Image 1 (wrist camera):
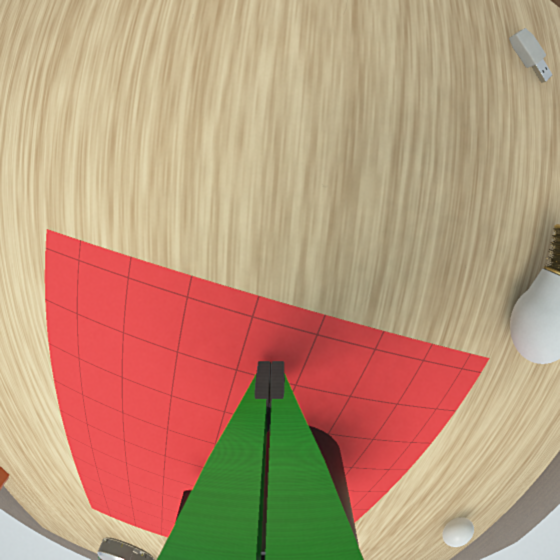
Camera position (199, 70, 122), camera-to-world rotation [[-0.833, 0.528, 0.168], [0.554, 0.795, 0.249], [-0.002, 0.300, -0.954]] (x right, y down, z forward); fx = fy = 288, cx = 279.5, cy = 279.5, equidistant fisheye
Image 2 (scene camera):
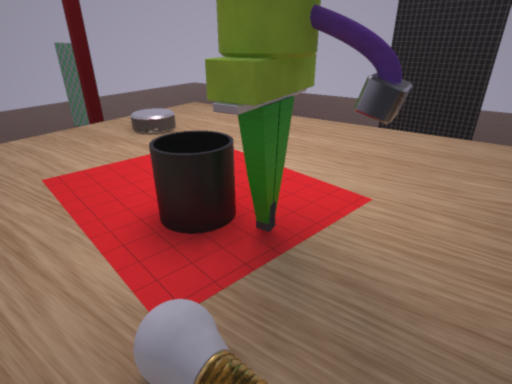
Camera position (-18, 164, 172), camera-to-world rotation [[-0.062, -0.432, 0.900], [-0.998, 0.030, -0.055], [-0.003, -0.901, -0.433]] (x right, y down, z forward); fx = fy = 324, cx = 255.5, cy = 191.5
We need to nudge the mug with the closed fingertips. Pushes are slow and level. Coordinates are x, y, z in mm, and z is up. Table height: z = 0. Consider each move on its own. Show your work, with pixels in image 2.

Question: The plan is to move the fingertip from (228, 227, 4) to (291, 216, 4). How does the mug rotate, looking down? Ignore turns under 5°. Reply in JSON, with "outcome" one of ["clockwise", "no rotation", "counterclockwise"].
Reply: Center of mass: (197, 182)
Path: (168, 244) to (189, 210)
Looking along the push, its line passes 9 mm left of the center of mass.
Pushing on the left turns it clockwise.
Answer: {"outcome": "clockwise"}

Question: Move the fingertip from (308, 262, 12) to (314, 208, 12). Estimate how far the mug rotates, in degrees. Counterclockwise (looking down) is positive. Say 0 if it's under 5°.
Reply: Center of mass: (197, 182)
Path: (149, 197) to (198, 193)
Looking along the push, its line passes 18 mm left of the center of mass.
Pushing on the left turns it clockwise.
Answer: -25

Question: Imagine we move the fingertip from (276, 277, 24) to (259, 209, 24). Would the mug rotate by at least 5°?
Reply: Center of mass: (197, 182)
Path: (124, 201) to (191, 207)
Looking along the push, its line passes 36 mm right of the center of mass.
Pushing on the right turns it counterclockwise.
Answer: Yes.
